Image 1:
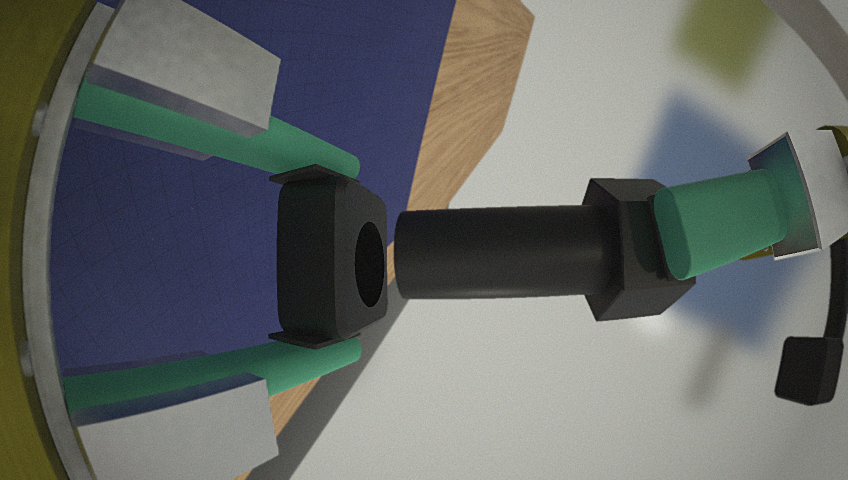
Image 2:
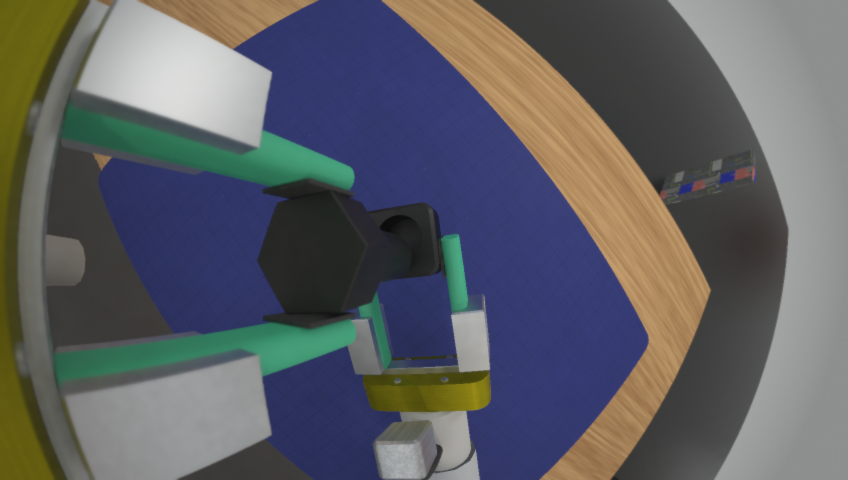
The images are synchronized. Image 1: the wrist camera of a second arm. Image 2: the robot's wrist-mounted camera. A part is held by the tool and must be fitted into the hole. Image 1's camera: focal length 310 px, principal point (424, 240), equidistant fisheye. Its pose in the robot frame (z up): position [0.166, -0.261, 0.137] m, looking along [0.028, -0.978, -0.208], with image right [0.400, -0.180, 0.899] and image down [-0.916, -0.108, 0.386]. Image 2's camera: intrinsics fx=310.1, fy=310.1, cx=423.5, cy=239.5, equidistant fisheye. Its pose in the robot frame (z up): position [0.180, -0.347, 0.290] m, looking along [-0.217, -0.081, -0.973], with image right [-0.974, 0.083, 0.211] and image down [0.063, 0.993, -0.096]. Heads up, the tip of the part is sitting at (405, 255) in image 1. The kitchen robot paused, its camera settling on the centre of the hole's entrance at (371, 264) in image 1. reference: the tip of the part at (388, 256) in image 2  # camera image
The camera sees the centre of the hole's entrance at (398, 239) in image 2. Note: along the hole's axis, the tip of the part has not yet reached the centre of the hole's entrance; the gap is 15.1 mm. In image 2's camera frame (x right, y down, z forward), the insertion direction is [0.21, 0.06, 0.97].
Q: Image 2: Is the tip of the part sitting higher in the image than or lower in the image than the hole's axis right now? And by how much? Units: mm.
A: Lower, 11.3 mm
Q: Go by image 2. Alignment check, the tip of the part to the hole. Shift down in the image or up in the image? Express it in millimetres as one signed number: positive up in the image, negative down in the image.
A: 11.3
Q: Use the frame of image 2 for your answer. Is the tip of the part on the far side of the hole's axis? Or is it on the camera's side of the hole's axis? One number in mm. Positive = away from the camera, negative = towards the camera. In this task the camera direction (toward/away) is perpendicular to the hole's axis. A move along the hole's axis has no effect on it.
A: 0.0
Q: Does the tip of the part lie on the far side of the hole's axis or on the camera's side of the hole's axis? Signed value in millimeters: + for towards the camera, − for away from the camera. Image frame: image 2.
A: 0.0
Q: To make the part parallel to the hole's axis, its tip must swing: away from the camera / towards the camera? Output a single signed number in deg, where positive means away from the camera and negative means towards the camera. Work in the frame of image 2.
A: 0
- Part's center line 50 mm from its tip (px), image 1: (569, 250)
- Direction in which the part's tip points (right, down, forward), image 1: [-0.98, 0.03, 0.18]
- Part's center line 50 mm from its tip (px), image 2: (350, 255)
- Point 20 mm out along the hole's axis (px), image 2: (388, 236)
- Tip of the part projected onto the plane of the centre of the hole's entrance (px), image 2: (396, 257)
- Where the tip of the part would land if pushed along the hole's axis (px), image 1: (359, 255)
